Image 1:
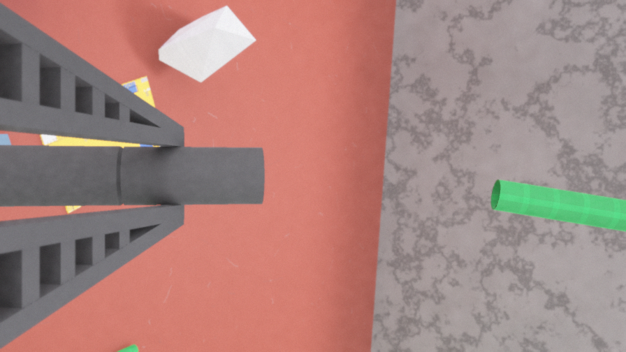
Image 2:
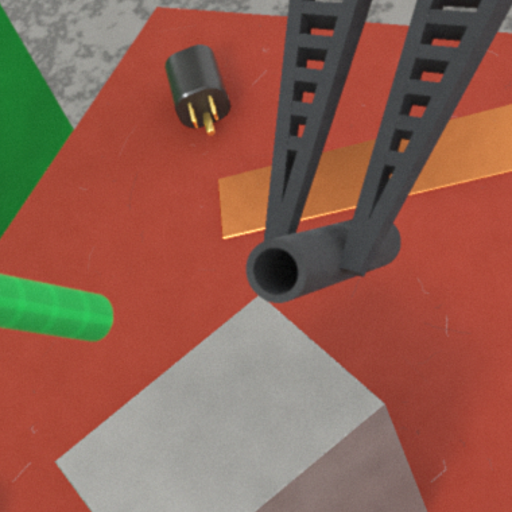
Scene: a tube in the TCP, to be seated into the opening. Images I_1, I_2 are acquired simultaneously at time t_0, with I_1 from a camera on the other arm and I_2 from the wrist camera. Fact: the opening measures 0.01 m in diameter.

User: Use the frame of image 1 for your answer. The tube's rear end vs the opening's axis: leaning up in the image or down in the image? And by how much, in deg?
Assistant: down, 10°
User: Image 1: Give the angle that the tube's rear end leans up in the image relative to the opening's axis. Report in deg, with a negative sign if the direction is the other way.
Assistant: -10
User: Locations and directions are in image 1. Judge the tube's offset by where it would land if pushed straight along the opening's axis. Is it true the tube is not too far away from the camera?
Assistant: No
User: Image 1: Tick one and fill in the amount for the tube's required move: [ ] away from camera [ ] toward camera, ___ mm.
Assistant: Toward camera, 1.1 mm
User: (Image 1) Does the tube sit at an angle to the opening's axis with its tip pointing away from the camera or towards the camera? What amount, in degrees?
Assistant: away, 14°
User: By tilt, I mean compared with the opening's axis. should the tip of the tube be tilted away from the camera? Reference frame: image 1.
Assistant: no
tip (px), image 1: (495, 194)
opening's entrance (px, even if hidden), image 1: (261, 175)
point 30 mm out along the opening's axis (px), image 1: (383, 175)
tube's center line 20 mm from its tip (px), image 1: (573, 207)
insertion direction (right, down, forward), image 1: [-0.98, 0.00, -0.19]
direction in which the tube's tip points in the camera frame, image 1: [-0.99, -0.16, 0.05]
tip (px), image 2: (94, 317)
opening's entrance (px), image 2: (275, 271)
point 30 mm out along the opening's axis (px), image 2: (208, 291)
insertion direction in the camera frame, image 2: [0.61, -0.10, 0.79]
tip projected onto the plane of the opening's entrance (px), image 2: (253, 271)
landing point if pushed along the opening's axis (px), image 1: (261, 196)
